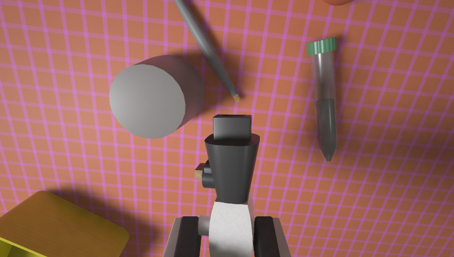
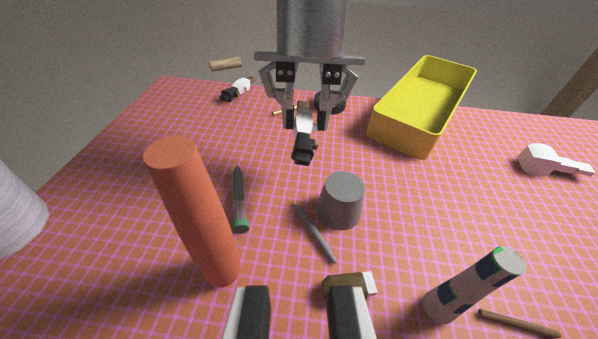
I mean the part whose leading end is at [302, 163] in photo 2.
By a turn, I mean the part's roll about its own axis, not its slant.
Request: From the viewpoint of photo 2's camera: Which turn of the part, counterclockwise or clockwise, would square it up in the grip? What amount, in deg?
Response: Counterclockwise, 11°
